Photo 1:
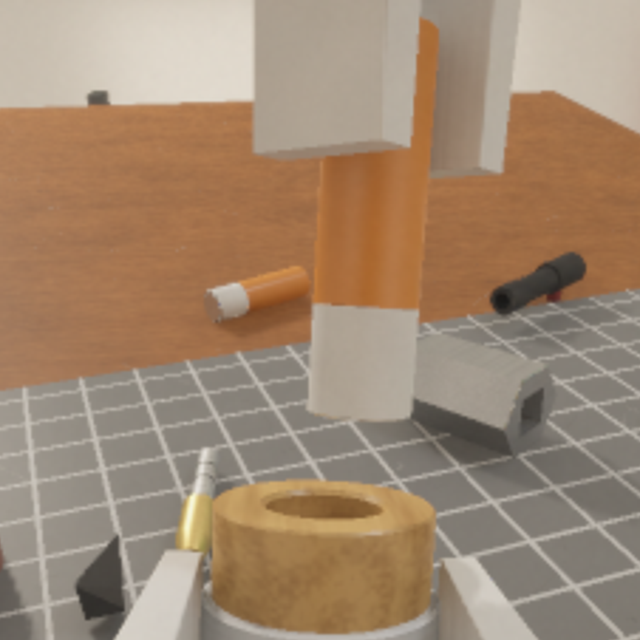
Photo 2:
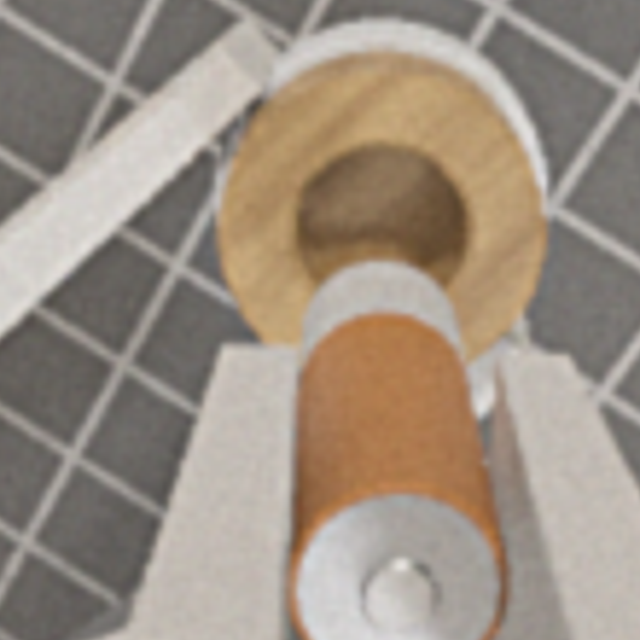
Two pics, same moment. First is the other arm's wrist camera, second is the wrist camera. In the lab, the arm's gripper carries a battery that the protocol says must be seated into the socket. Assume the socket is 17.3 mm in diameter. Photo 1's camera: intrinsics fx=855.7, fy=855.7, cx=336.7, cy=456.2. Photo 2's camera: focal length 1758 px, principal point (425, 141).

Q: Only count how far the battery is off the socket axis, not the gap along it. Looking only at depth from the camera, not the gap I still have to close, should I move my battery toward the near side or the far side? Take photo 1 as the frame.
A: Toward the far side.
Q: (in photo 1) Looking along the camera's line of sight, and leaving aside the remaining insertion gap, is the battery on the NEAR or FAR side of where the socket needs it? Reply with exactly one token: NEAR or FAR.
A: NEAR
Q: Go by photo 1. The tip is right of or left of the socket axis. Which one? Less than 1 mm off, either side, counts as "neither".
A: right
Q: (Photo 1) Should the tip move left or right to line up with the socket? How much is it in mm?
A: 4 mm left
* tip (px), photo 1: (359, 415)
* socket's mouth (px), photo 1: (324, 503)
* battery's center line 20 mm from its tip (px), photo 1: (368, 267)
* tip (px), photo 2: (379, 335)
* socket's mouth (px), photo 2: (382, 234)
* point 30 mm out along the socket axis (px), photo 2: (386, 329)
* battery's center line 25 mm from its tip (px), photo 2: (387, 440)
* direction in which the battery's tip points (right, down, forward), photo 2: [-0.05, -0.22, 0.98]
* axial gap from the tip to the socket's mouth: 14 mm
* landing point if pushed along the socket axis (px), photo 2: (378, 292)
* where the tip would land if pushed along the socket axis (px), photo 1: (354, 511)
